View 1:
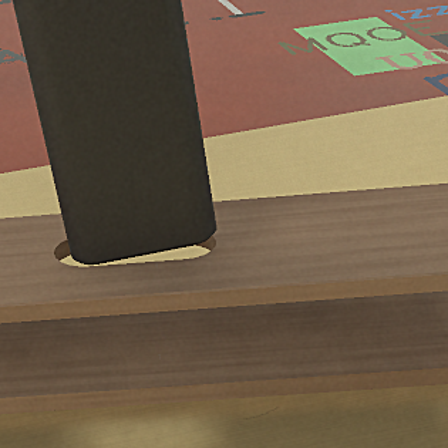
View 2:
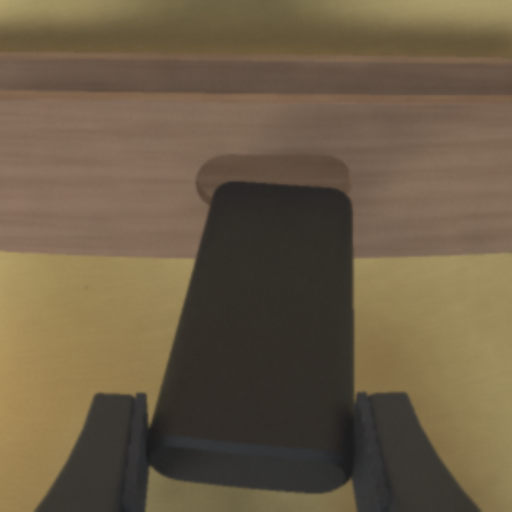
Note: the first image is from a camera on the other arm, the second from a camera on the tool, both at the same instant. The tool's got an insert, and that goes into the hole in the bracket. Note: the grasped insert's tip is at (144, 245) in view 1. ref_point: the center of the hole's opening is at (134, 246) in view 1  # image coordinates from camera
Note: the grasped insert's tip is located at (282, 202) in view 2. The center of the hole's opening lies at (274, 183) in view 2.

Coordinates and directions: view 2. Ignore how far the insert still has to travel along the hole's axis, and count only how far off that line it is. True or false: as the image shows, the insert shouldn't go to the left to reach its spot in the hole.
False
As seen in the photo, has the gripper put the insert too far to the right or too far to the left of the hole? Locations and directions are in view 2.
It has put it too far to the right.
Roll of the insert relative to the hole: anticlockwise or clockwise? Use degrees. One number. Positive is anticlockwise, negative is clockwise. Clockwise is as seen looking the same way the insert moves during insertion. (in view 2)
0
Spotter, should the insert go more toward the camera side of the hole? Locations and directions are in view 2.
Yes
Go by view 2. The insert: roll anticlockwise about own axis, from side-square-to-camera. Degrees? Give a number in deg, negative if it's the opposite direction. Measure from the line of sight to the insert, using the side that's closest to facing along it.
3
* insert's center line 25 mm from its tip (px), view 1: (123, 141)
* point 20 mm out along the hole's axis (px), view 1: (130, 163)
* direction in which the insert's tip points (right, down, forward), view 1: [0.23, 0.83, 0.51]
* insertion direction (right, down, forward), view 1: [0.10, 0.85, 0.51]
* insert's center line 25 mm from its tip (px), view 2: (273, 270)
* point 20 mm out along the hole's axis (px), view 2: (279, 234)
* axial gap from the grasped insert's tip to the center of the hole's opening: 2.1 mm
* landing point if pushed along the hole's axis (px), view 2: (281, 197)
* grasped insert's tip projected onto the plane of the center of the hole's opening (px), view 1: (144, 253)
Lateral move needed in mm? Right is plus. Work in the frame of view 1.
-2.1 mm
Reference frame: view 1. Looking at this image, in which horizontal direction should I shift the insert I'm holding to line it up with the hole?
To the left.
